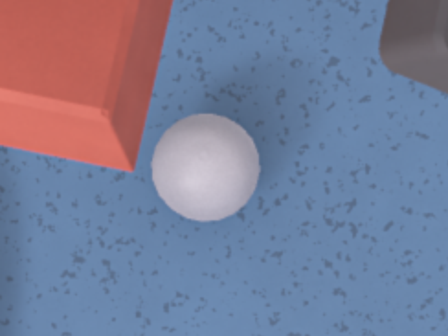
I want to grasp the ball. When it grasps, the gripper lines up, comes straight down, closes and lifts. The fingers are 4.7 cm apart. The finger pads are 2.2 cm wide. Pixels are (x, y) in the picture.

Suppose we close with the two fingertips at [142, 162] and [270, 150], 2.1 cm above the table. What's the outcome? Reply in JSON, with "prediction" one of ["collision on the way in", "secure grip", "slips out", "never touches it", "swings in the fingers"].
{"prediction": "secure grip"}
